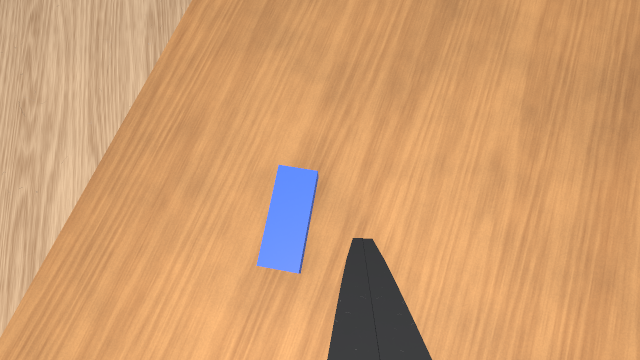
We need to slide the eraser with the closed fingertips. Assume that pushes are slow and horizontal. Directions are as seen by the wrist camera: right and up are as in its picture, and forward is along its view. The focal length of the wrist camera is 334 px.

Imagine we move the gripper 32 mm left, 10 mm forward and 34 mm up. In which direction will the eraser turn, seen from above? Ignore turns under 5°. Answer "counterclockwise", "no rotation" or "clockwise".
counterclockwise

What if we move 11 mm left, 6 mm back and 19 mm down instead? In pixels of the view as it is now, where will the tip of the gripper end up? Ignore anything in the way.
[339, 293]

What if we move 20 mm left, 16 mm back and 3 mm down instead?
[319, 265]

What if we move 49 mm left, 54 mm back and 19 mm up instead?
[233, 227]

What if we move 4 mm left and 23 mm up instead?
[353, 204]
